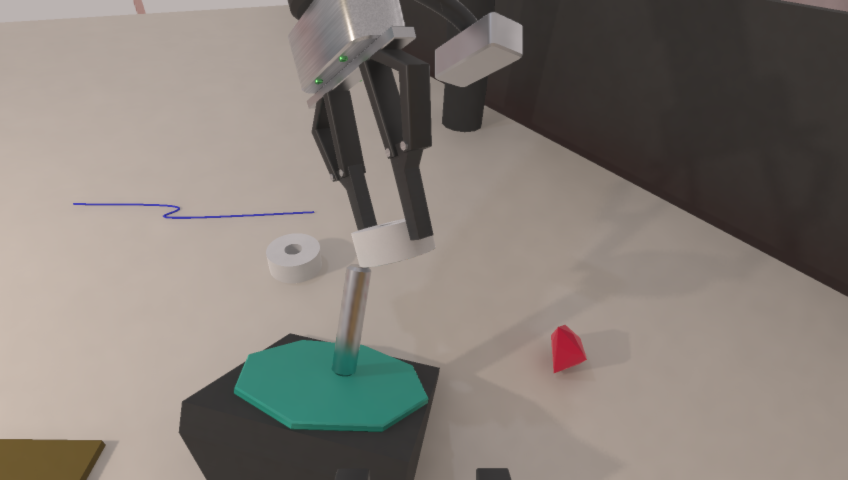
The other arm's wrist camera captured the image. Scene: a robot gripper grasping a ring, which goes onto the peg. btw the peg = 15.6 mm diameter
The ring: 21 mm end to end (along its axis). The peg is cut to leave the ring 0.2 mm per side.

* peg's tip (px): (359, 266)
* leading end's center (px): (397, 256)
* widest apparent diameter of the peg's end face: 19 px
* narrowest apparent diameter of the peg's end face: 4 px
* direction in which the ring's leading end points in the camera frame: [0.24, 0.96, 0.11]
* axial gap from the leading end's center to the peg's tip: 9.6 mm
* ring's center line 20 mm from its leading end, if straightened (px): (403, 225)
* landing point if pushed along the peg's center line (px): (395, 271)
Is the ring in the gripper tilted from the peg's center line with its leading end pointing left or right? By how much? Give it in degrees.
right, 23 deg
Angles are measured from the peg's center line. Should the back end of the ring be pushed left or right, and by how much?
Right, 23°
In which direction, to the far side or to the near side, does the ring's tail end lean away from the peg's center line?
far side
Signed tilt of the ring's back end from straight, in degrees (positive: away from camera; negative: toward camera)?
+2°
